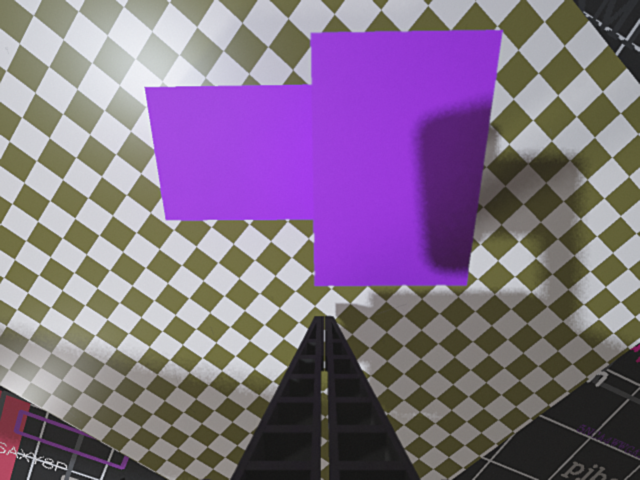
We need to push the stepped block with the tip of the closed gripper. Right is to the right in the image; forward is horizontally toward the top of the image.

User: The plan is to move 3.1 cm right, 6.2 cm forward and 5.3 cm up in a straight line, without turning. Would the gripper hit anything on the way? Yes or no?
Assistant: Yes
